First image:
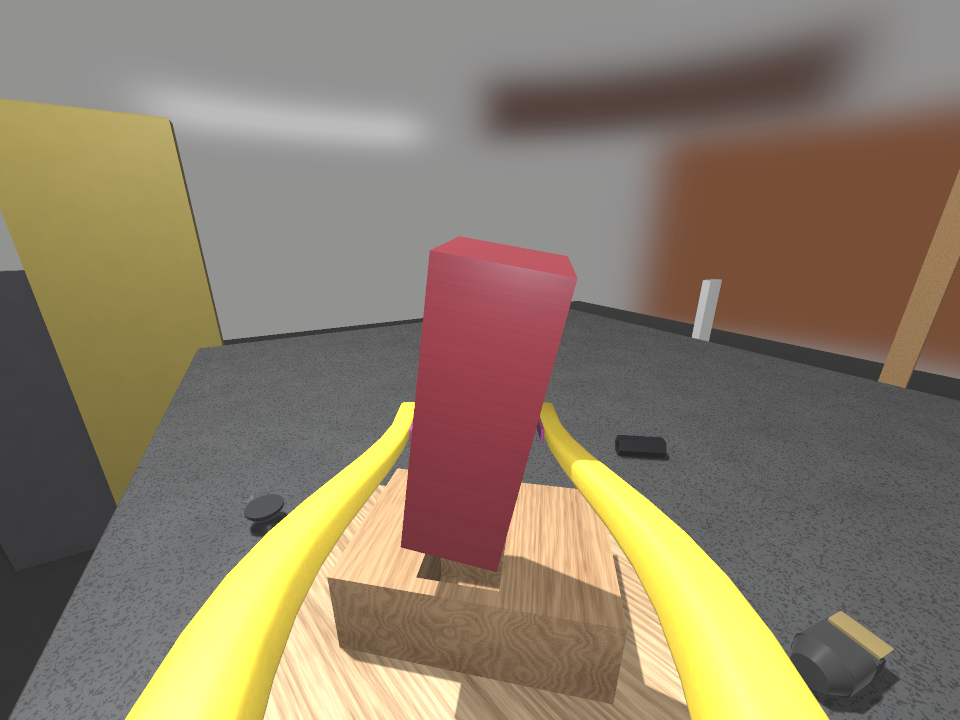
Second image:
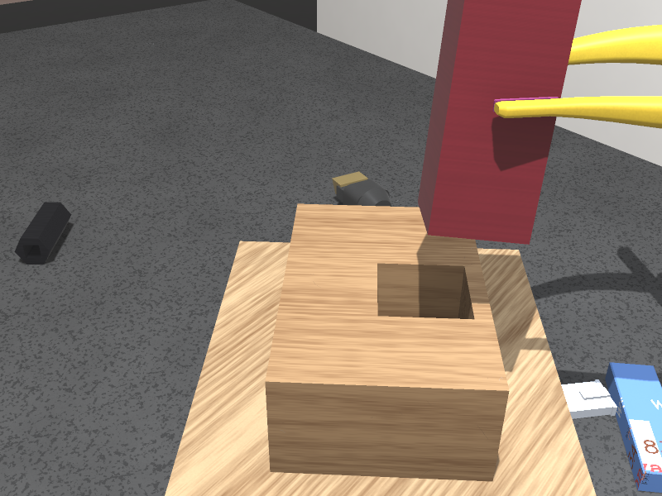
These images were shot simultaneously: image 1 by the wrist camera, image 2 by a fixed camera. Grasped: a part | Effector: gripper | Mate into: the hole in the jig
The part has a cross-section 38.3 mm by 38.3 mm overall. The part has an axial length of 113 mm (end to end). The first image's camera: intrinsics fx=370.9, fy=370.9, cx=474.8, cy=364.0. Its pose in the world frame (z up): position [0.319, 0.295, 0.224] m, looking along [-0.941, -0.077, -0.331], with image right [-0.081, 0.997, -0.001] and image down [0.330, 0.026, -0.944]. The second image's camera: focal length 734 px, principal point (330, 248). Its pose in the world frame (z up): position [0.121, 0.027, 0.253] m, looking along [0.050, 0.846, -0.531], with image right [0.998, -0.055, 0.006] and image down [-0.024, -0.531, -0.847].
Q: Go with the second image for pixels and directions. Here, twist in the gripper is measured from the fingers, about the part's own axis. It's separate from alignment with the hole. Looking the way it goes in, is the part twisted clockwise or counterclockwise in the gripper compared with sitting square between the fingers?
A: It's twisted clockwise in the gripper.
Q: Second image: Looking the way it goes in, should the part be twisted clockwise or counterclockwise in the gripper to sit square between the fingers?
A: It should be twisted counterclockwise in the gripper.
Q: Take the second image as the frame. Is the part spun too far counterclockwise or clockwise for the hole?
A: Counterclockwise
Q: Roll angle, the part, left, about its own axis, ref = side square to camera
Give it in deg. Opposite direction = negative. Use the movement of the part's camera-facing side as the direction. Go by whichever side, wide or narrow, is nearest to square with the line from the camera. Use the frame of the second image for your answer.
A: -13
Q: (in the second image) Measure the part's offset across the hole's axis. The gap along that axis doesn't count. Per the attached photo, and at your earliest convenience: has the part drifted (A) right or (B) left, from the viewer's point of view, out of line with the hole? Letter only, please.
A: A
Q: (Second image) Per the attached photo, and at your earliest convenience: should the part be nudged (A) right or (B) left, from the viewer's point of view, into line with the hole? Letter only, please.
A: B
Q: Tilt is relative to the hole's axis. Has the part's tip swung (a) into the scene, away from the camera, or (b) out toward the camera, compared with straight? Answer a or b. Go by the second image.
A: b
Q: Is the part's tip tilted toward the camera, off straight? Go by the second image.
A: Yes.
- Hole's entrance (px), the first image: (465, 550)
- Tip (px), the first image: (458, 520)
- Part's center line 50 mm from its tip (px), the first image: (476, 426)
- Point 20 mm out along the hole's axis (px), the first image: (465, 518)
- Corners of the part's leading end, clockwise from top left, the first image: (427, 479), (505, 498), (496, 572), (400, 547)
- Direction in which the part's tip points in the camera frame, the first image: [-0.15, 0.89, 0.43]
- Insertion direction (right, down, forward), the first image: [0.00, 0.94, 0.33]
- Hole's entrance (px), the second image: (423, 289)
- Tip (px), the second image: (470, 222)
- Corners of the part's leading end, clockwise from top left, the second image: (417, 202), (507, 210), (529, 244), (427, 235)
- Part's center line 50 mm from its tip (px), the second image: (492, 96)
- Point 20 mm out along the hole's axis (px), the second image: (426, 249)
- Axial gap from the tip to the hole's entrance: 33.3 mm
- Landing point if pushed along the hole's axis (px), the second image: (461, 290)
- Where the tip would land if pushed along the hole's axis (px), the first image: (459, 578)
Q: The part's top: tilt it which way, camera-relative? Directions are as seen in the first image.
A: Away from the camera.
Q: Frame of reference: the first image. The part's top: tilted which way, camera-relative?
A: Toward the camera.
